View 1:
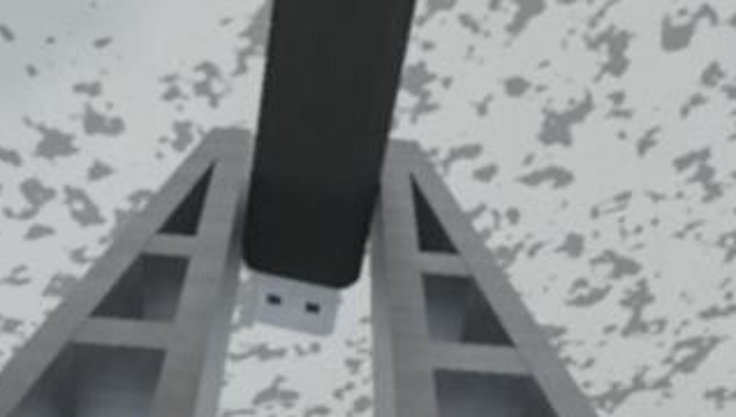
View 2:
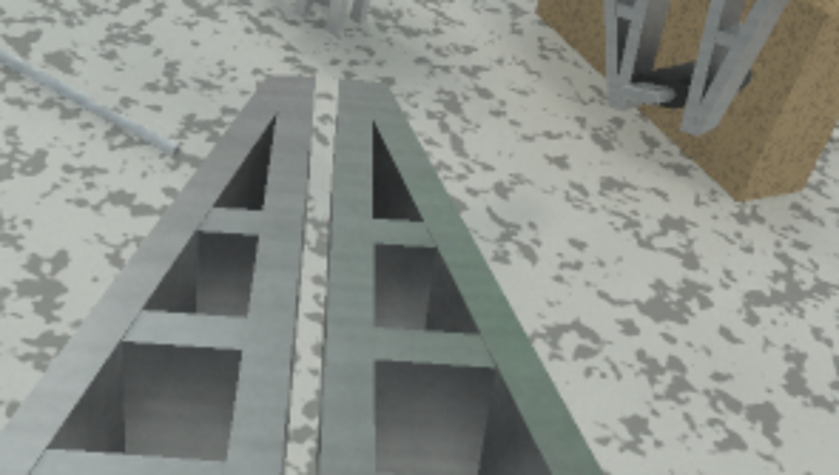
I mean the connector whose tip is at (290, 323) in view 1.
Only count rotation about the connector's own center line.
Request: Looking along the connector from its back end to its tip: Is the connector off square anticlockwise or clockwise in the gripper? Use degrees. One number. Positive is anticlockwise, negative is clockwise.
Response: -7
